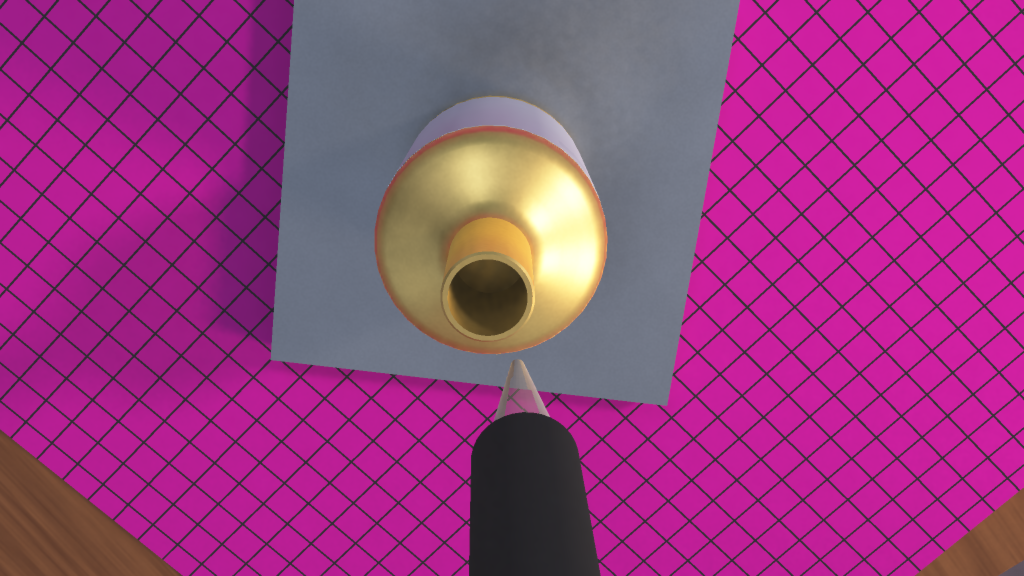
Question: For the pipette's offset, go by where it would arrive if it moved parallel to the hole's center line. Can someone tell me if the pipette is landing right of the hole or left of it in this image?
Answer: It's landing right of it.
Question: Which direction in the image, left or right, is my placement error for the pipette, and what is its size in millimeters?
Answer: Right, 4.7 mm
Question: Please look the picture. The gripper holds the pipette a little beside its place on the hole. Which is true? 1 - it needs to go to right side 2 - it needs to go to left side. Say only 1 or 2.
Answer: 2
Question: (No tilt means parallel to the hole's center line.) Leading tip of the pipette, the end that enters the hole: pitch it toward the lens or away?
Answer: Away
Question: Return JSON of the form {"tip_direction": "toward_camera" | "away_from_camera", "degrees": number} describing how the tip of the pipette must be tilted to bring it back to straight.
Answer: {"tip_direction": "away_from_camera", "degrees": 3.8}
